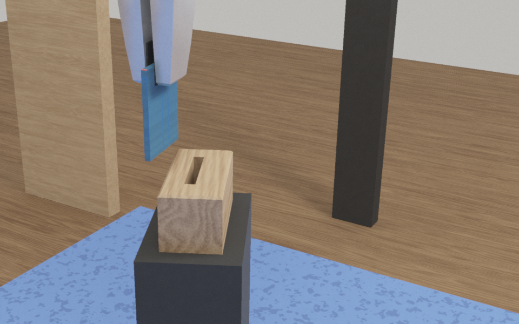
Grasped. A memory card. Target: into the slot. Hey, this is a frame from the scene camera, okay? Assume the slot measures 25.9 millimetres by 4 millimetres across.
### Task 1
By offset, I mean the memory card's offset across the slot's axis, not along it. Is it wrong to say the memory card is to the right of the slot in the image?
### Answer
Yes
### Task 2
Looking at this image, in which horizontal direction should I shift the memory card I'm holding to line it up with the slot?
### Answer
To the right.
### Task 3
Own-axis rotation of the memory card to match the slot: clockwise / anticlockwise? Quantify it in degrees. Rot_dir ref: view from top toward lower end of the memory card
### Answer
Anticlockwise, 14.7°
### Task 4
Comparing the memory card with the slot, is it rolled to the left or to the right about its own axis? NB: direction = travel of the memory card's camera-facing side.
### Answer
Left
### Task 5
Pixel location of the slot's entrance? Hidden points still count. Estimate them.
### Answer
[194, 169]
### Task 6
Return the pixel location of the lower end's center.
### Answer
[162, 149]
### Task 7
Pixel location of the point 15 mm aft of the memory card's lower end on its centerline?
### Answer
[160, 109]
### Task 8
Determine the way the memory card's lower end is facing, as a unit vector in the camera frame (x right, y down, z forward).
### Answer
[-0.02, 0.93, 0.37]
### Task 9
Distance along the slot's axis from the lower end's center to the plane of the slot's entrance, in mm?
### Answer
8 mm
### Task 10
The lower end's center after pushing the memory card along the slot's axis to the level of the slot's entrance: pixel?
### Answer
[162, 169]
